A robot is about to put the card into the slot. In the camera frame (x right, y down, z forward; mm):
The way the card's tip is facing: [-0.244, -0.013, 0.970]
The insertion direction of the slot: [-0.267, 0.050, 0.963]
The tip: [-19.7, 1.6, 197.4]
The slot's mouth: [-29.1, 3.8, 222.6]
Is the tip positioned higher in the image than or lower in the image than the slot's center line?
Higher

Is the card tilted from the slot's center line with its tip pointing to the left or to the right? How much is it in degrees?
1 degree right

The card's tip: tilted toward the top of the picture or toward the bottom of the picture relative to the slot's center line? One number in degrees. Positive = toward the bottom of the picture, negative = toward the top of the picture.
-4

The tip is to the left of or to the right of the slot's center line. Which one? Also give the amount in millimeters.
2.3 mm right
